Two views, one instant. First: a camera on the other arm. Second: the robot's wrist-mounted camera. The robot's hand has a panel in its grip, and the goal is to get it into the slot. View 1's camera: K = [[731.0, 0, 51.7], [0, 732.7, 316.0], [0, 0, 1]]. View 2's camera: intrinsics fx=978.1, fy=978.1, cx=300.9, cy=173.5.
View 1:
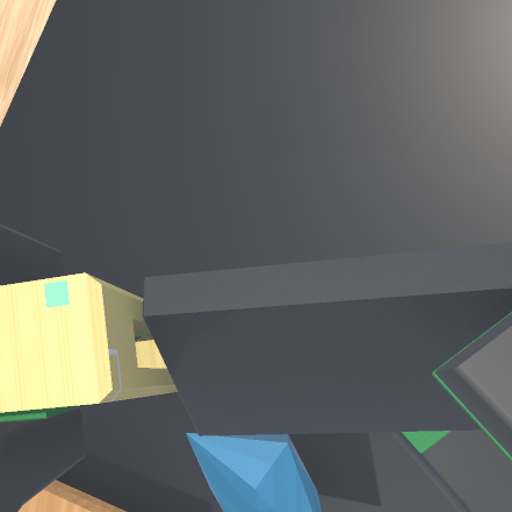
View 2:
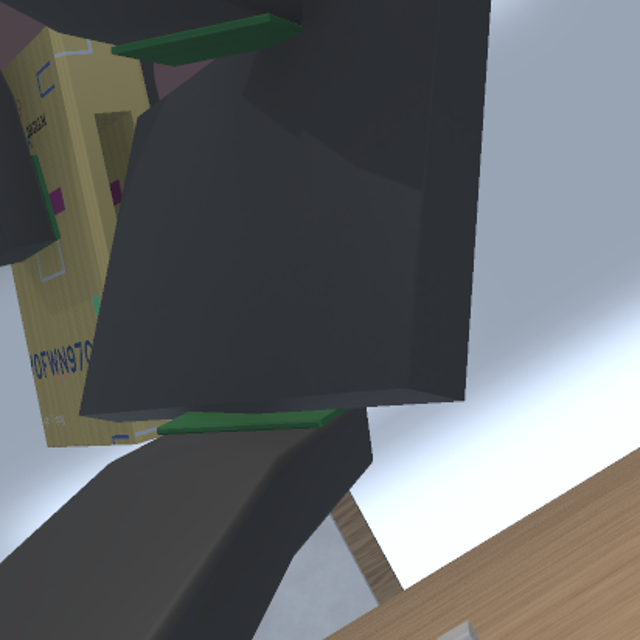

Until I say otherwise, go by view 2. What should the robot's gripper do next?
Swing the panel's tail end 3 degrees farther from the camera, pivoting on its tip. Twist it 24 degrees counterclockwise, as seen from its tail end. Shift the panel 0.0038 m farther from the camera. Then push it straight in.

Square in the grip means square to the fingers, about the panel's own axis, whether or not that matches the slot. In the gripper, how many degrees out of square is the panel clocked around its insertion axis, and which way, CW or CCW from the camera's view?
21° CW

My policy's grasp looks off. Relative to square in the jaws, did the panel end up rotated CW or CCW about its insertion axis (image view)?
CW
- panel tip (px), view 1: [175, 368]
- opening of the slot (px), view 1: [168, 348]
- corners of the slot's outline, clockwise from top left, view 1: [132, 318], [188, 335], [192, 369], [137, 367]
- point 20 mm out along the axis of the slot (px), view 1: [281, 335]
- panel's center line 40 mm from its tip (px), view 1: [416, 356]
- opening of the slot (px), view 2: [144, 257]
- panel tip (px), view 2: [127, 263]
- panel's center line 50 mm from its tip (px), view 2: [265, 204]
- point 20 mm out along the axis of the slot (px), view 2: [197, 236]
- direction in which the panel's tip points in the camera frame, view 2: [-0.51, 0.23, 0.83]
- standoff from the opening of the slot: 0.0008 m
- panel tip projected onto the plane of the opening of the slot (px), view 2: [125, 264]
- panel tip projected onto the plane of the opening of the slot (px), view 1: [170, 369]
